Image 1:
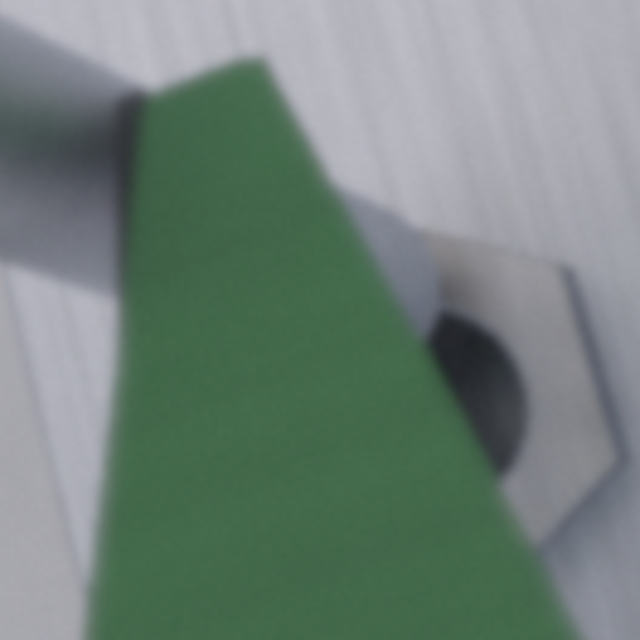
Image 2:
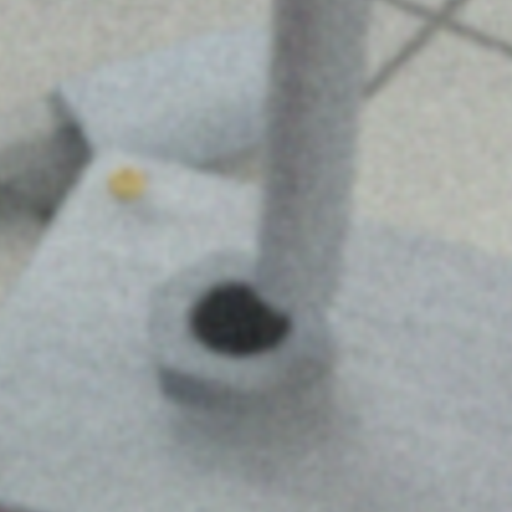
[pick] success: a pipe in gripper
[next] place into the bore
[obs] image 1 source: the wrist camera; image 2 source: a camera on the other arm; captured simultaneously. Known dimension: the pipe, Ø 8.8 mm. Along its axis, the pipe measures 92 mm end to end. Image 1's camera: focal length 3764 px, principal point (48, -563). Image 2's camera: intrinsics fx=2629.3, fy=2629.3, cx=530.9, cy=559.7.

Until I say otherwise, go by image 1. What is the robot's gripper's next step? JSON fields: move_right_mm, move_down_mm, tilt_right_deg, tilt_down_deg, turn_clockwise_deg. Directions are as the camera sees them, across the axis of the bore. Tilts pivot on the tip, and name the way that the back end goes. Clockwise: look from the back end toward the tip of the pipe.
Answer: {"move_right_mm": 2.0, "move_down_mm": 5.9, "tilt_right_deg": 1, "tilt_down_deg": 4, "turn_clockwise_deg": 0}
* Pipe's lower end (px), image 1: (356, 289)
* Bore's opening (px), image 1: (427, 407)
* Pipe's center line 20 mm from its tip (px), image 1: (244, 242)
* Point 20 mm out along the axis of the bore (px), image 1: (335, 407)
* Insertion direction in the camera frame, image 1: [0.31, 0.24, 0.92]
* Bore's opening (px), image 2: (240, 317)
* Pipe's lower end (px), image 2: (298, 281)
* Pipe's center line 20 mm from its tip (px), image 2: (311, 134)
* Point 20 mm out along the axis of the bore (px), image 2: (233, 171)
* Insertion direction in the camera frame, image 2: [-0.05, 0.61, 0.79]
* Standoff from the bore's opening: 7.1 mm
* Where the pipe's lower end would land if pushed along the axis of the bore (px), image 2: (299, 331)
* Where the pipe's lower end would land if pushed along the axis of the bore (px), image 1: (387, 293)
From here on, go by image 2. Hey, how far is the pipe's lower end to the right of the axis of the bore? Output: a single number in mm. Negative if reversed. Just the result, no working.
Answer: 5.8
